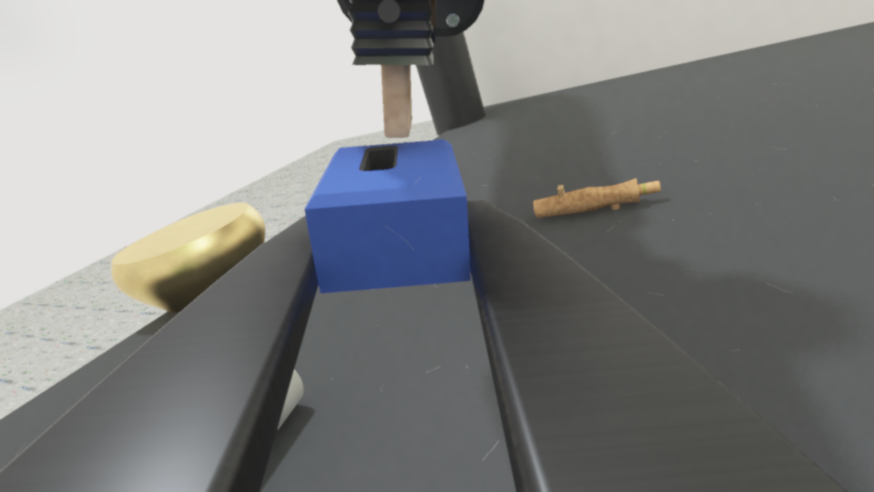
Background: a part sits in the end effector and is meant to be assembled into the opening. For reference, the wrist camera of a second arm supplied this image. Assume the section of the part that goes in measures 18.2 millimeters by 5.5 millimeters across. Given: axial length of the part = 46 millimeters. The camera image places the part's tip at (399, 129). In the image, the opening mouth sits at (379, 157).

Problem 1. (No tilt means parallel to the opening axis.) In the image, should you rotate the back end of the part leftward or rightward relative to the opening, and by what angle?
Leftward, 4°
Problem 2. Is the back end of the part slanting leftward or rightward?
It slants rightward.
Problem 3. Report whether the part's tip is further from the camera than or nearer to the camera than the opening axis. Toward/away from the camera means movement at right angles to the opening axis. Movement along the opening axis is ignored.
Further
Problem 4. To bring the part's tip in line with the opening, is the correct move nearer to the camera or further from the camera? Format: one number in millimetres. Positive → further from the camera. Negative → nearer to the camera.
-8.4
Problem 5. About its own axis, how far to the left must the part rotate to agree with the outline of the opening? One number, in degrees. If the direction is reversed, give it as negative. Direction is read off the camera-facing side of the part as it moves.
-2
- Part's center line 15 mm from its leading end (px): (396, 59)
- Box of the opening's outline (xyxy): [361, 145, 395, 170]
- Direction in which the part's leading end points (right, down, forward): [0.00, 0.91, 0.41]
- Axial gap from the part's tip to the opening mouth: 3.8 mm
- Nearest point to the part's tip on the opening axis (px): (377, 139)
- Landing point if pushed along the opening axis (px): (400, 146)
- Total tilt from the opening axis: 4 degrees
